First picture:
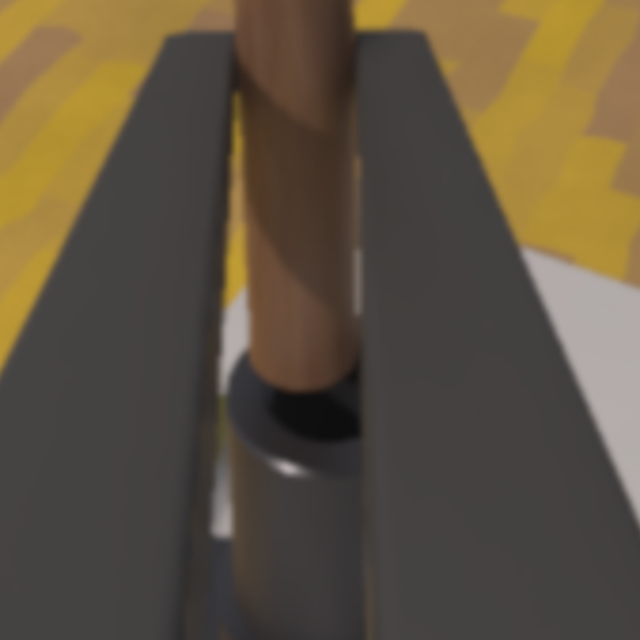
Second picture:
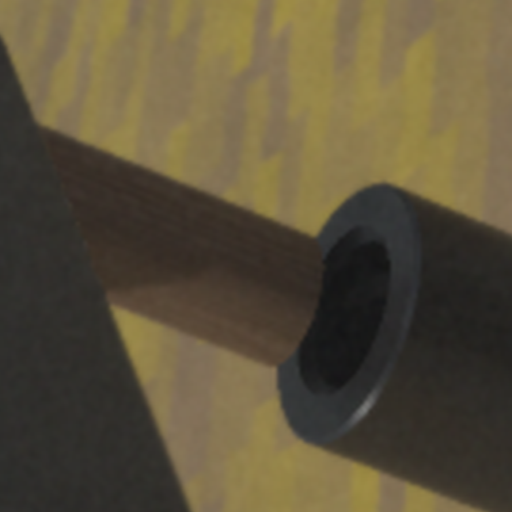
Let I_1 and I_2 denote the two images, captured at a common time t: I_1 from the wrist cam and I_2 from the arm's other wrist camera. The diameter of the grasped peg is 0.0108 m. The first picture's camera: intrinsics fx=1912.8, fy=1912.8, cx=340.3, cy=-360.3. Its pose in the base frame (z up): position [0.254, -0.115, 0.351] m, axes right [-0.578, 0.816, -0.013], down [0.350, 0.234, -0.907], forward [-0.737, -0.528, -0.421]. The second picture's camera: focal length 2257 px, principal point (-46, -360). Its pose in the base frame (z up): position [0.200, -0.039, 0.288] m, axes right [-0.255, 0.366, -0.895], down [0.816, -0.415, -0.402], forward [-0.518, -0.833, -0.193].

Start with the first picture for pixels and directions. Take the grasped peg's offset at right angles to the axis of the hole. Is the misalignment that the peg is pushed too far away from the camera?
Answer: Yes
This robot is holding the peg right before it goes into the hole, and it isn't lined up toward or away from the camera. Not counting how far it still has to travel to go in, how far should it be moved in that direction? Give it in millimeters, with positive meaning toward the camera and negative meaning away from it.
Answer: +2 mm
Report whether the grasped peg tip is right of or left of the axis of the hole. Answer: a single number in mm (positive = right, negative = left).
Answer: -3
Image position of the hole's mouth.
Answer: (331, 388)
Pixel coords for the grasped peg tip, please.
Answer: (303, 347)
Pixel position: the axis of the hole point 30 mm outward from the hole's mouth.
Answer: (326, 143)
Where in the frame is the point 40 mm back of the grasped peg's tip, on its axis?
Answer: (294, 10)
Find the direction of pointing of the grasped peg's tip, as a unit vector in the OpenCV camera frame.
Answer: [0.01, 0.91, 0.42]
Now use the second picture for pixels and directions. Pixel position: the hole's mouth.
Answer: (342, 309)
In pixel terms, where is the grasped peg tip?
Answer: (287, 299)
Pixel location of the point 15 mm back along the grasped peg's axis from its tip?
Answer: (121, 233)
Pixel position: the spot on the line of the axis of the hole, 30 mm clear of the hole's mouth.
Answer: (2, 171)
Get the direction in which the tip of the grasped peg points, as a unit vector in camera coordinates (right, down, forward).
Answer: [0.89, 0.40, 0.19]
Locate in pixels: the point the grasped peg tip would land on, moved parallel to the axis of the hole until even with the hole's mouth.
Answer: (321, 313)
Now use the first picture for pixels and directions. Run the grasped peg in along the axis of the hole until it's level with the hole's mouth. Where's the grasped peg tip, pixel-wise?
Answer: (304, 371)
